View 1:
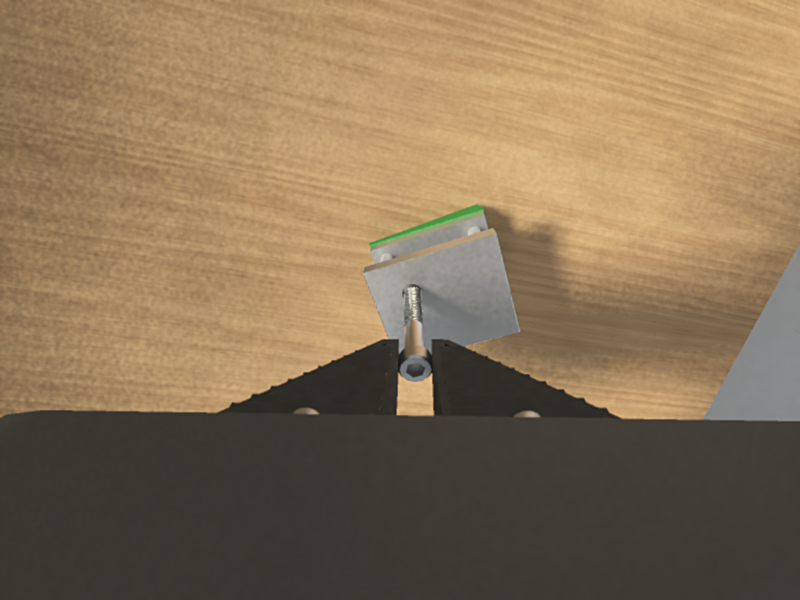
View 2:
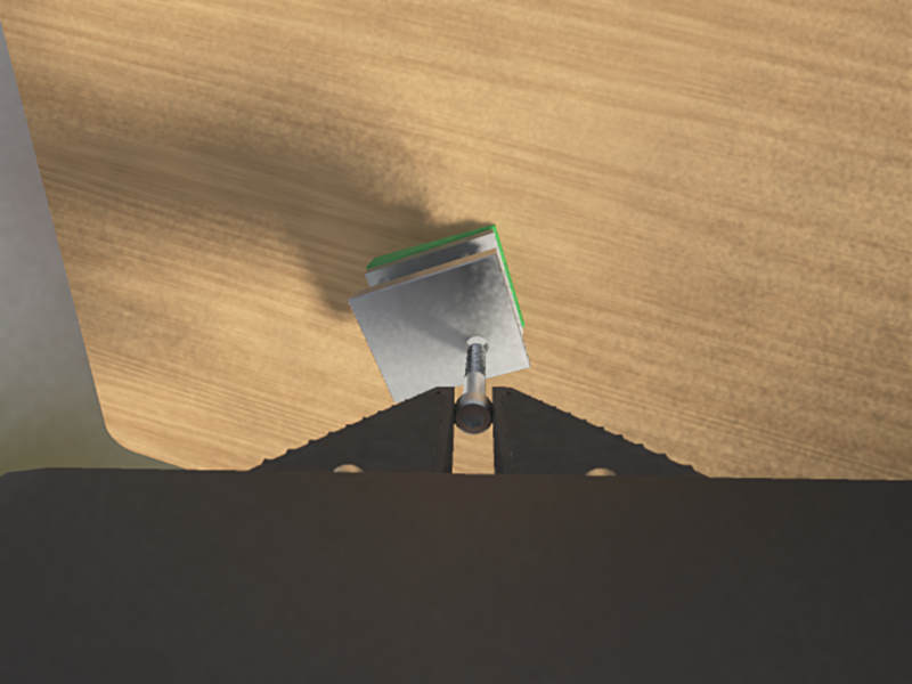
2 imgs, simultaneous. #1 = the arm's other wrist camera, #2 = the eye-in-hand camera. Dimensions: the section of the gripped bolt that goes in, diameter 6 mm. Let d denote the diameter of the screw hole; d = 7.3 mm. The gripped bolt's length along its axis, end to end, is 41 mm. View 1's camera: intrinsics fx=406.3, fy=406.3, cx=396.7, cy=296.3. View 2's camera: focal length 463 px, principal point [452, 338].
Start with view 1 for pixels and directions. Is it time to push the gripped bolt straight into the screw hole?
Not yet. Swing the gripped bolt's back end 5.2 degrees toward the camera, pivoting on its tip. Shift the gripped bolt 0.0006 m away from the camera. Then push it straight in.
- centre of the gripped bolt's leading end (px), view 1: [412, 293]
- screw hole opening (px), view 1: [412, 293]
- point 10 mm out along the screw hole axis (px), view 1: [412, 305]
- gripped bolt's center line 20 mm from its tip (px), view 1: [413, 325]
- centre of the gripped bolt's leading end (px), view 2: [476, 351]
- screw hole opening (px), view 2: [476, 346]
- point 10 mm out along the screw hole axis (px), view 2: [477, 362]
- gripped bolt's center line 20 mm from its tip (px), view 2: [475, 379]
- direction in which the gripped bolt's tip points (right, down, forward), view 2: [0.07, -0.35, 0.93]
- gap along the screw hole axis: 0.0019 m
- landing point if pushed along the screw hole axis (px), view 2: [476, 348]
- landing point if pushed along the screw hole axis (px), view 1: [412, 291]
